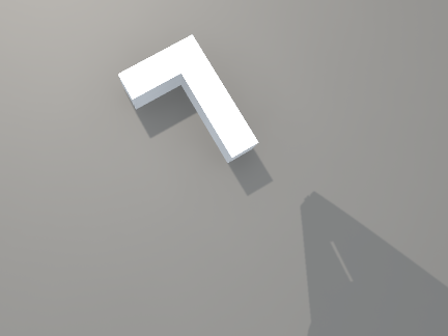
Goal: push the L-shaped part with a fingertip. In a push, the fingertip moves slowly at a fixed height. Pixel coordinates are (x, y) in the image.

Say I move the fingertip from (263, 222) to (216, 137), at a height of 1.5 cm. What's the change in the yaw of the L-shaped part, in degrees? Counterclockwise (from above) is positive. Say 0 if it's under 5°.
0
